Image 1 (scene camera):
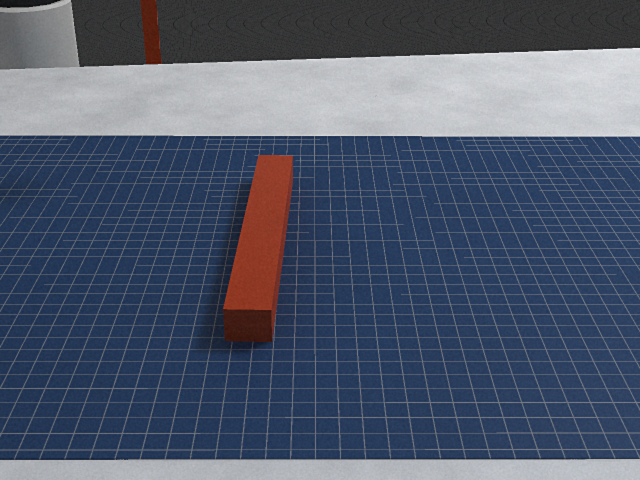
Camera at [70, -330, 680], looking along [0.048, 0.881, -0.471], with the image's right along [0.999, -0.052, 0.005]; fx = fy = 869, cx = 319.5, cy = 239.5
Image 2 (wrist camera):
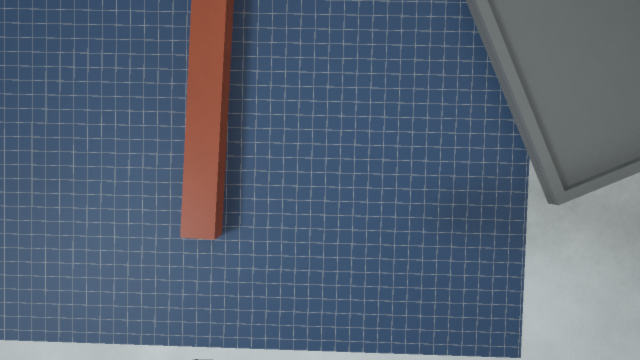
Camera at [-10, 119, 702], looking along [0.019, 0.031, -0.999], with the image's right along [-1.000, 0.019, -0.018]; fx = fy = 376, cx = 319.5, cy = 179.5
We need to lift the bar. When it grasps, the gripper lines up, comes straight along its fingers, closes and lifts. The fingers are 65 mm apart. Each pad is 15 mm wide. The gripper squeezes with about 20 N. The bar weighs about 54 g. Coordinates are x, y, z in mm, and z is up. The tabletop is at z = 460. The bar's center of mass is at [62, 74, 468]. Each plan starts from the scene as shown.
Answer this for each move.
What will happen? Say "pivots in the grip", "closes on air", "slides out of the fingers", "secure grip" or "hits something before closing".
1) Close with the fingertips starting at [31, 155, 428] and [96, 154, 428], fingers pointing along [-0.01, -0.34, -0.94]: hits something before closing
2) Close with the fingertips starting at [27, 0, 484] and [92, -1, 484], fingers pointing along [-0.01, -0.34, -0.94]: closes on air
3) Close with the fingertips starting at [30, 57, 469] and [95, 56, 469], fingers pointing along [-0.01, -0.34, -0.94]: secure grip
